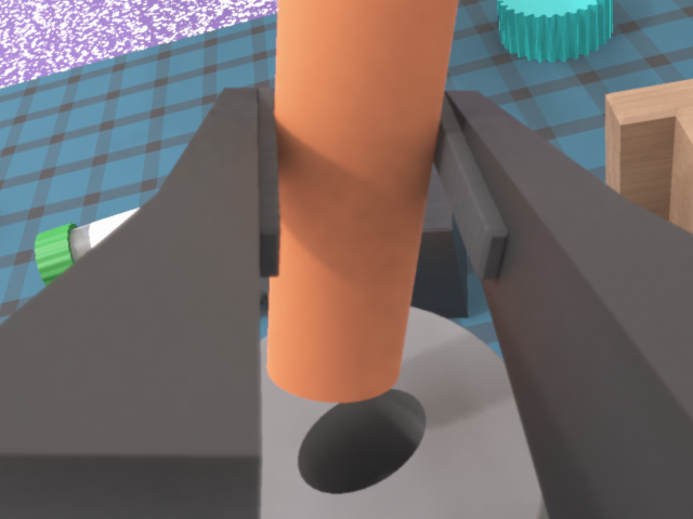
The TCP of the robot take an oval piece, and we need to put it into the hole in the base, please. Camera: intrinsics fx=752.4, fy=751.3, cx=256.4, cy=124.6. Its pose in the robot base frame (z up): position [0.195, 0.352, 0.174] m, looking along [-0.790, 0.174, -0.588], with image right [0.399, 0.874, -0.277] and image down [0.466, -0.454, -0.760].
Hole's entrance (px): (361, 438)
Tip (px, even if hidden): (332, 373)
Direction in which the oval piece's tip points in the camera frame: [-0.01, 0.86, 0.50]
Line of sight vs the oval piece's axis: 42 degrees
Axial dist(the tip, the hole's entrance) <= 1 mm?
No
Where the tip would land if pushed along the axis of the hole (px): (350, 419)
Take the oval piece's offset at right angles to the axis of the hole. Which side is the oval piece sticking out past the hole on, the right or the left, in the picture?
left
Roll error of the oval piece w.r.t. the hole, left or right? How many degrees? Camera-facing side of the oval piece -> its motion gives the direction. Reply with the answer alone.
Left, 23 degrees
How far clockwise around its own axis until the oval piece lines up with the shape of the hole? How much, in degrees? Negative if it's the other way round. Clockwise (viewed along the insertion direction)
-23
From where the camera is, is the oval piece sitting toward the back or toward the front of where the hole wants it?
back
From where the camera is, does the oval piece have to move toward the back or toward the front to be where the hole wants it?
front
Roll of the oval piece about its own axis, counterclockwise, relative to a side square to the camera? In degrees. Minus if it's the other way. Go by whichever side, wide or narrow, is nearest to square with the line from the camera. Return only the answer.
9
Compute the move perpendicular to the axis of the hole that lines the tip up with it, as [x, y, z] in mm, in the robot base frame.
[4.2, -0.2, 0.0]
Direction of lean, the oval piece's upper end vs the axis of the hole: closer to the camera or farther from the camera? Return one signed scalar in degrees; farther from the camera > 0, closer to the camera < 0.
3
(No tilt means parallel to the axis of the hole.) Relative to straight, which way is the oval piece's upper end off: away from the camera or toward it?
Its upper end is off away from the camera.
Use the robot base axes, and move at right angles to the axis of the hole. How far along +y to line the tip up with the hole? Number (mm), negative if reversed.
0
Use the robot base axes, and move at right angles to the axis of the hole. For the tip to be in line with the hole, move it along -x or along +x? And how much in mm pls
+x, 4 mm
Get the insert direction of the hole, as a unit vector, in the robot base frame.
[0.00, 0.00, -1.00]
